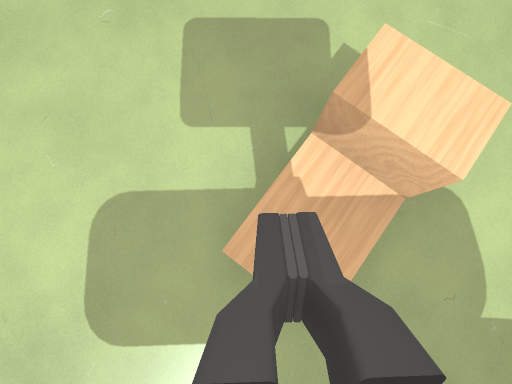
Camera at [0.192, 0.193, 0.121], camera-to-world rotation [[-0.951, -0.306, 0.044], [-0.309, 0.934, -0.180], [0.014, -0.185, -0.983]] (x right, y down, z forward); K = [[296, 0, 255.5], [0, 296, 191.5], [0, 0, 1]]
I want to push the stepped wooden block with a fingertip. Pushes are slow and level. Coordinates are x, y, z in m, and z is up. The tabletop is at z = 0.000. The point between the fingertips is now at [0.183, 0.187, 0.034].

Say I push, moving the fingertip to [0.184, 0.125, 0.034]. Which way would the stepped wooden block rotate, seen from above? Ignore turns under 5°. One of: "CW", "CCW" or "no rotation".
CW
